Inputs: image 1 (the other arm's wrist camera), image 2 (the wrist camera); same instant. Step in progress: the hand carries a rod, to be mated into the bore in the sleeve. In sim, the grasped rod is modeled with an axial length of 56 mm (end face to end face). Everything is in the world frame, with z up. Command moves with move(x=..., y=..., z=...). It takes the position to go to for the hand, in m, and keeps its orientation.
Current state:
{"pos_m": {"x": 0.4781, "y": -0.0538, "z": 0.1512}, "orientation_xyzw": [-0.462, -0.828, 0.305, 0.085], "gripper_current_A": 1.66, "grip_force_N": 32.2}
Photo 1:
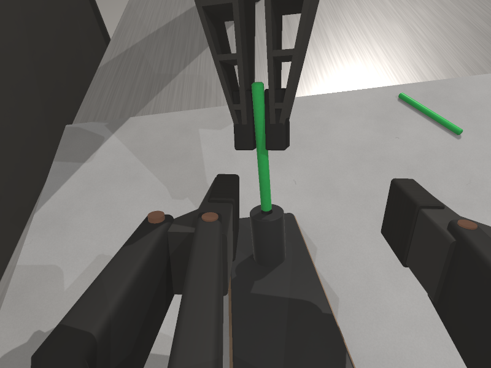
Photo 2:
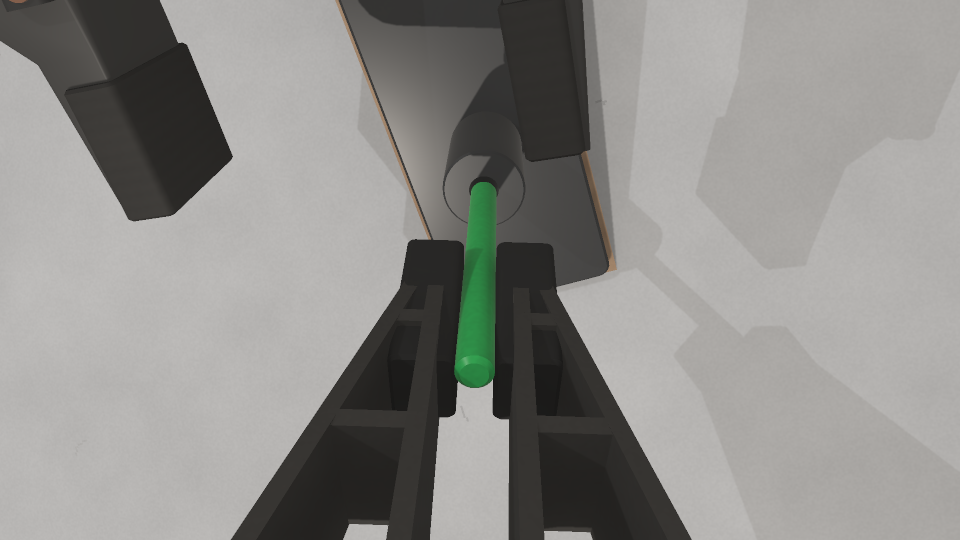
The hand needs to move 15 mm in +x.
move(x=0.4931, y=-0.0538, z=0.1512)
